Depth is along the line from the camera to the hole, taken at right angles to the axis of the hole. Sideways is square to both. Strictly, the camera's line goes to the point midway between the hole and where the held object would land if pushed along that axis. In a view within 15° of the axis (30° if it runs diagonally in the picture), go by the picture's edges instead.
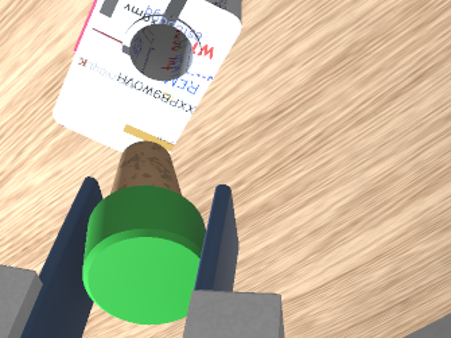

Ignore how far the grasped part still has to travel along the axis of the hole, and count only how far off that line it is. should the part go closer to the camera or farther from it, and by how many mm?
closer to the camera, 16.6 mm
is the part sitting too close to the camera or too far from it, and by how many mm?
too far from the camera, 16.6 mm
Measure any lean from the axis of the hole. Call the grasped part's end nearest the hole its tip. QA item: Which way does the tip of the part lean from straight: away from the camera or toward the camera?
The tip leans 11.7° away from the camera.
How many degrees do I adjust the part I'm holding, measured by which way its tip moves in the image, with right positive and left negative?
5.8°
